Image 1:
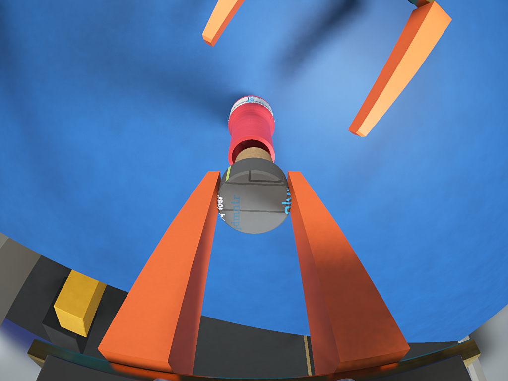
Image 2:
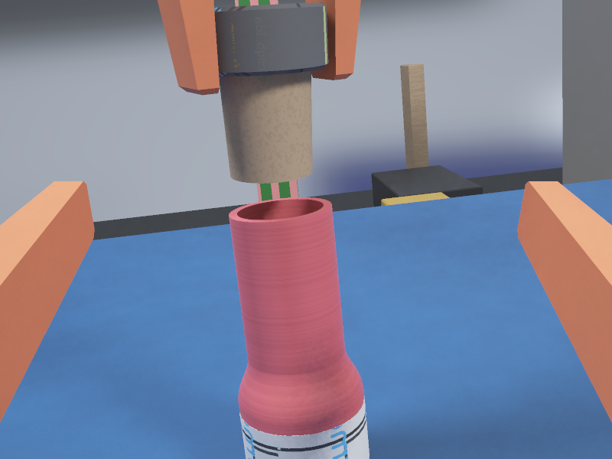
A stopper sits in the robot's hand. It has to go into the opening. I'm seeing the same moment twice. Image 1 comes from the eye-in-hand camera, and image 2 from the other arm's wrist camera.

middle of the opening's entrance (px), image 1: x=251, y=157
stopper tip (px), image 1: x=253, y=165
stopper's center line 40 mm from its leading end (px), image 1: x=253, y=199
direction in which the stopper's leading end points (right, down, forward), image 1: [0.00, -0.49, 0.87]
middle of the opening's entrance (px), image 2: x=280, y=208
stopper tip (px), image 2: x=271, y=172
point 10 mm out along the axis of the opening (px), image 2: x=276, y=175
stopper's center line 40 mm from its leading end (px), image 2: x=261, y=27
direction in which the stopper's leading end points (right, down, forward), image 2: [0.05, 0.95, 0.32]
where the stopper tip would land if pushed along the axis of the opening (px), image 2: x=275, y=210
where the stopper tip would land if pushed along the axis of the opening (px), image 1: x=253, y=157
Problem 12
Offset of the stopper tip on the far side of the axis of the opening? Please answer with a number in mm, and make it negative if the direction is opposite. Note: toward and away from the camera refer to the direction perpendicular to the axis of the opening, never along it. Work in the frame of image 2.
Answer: -1
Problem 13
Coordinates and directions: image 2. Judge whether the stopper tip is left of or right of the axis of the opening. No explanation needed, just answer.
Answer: left
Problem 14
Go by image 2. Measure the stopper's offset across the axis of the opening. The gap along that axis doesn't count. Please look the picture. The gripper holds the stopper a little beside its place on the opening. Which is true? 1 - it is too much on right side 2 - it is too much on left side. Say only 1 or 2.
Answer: 2
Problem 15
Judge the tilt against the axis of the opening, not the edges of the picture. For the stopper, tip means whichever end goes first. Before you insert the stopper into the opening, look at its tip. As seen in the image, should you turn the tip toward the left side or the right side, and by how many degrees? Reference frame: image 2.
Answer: The right side, 3 degrees
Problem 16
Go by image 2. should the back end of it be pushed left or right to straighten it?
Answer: left
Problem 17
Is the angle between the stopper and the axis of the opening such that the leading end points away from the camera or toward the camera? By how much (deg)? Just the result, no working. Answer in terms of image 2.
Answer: away, 4 degrees
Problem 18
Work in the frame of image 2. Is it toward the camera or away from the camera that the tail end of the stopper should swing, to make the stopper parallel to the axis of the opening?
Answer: away
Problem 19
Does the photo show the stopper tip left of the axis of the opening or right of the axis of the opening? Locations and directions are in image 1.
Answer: right
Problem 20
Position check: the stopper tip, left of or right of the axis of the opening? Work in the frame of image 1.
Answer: right
